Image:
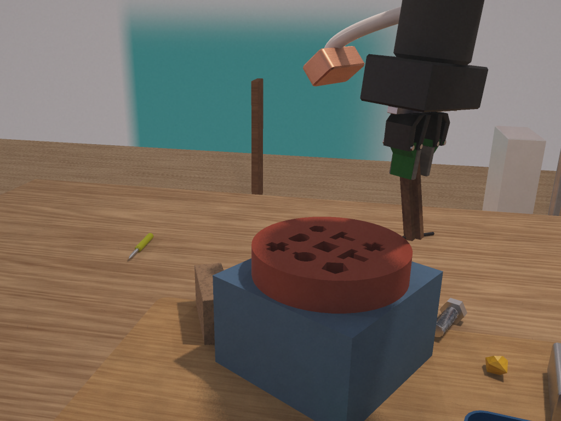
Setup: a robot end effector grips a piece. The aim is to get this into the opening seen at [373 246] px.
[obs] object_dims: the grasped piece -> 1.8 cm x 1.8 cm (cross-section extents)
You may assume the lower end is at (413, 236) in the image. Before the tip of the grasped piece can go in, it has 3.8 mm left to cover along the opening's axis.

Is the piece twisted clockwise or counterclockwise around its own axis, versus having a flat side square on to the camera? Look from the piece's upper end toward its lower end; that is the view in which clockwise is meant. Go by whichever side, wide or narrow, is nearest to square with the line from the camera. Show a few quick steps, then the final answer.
Across its lower end, its midline runs from (405, 235) to (422, 238)
Square to the camera, that would run from (404, 237) to (423, 236)
So it's rolled about 29° clockwise
Answer: Clockwise
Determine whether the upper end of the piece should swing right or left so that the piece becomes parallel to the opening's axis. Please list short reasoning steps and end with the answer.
Lower end at (413, 236)
50 mm back along its center line: (410, 188)
If it were straight, that would be at (419, 187)
The difference has a component of 8.1 px left
At about 1.1 px/mm, that's 8.1 / 1.1 = 7.4 mm
Its upper end leans asin(7.4 / 50) = 9° that way, so its lower end points right
Answer: Right
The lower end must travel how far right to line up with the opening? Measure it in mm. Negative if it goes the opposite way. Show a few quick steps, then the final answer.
Lower end at (413, 236), opening at (373, 246)
Gap along the axis ≈ 3.8 mm
Pushed straight in, it lands at (413, 240)
Its miss has a component of 39.0 px right
Scale that way ≈ 1.07 px/mm
Offset = 39.0 / 1.07 = 36.4 mm
Answer: -36.4
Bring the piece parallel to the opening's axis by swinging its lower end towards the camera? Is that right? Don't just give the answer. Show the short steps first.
If it were straight, the piece would be seen about 69° from end-on
It's seen about 64° from end-on
Its upper end leans 69 - 64 = 5° towards the camera, so its lower end points away from the camera
Answer: Yes
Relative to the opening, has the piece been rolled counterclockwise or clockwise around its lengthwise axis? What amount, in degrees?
0°
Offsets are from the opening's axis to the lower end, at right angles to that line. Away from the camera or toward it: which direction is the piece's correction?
Toward the camera.
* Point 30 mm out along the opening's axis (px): (376, 216)
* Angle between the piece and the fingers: 16°
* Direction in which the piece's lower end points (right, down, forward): [0.15, 0.91, 0.38]
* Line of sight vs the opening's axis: 67°
